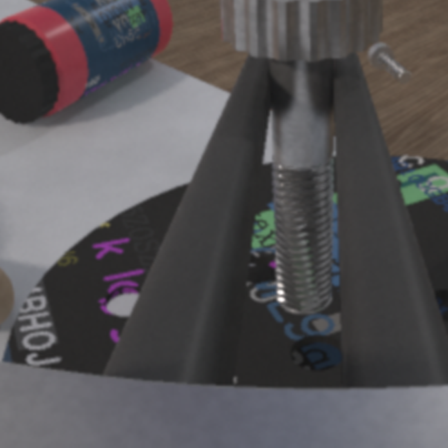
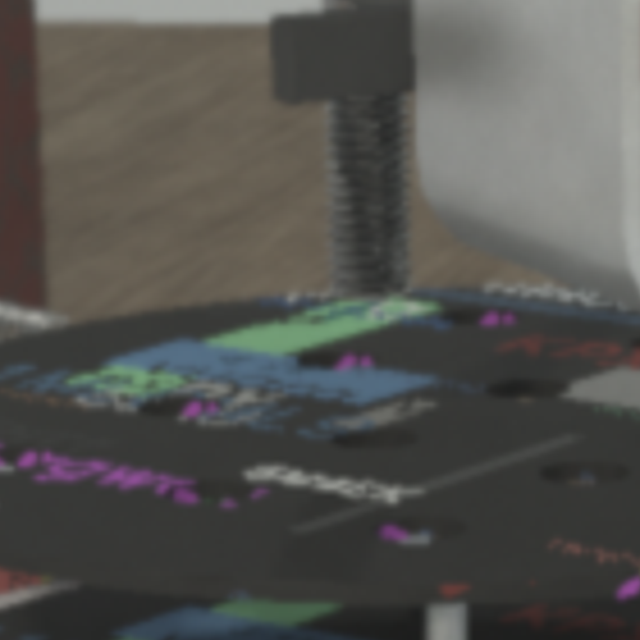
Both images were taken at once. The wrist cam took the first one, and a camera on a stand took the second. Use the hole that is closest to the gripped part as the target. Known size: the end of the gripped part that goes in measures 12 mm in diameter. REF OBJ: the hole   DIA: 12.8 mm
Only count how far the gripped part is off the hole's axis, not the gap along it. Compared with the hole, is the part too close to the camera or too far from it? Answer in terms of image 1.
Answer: Too close

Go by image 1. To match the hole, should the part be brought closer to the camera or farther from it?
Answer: Farther

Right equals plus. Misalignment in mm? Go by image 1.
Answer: -2.7 mm

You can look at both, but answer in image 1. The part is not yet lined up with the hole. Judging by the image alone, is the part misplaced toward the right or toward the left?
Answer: Toward the left

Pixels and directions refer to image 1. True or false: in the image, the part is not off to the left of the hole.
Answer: False
